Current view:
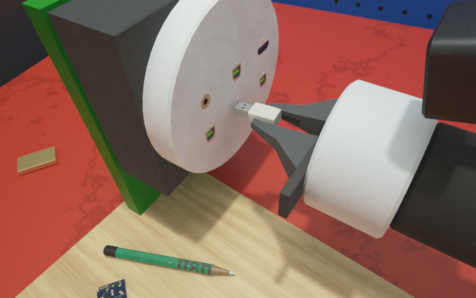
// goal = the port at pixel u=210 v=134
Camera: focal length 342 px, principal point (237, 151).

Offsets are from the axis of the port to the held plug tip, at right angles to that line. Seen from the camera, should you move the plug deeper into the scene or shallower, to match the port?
Shallower
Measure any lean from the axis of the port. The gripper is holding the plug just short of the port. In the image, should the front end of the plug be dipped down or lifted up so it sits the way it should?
up
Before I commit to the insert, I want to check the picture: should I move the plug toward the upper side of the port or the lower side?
Move it toward the lower side in the picture.
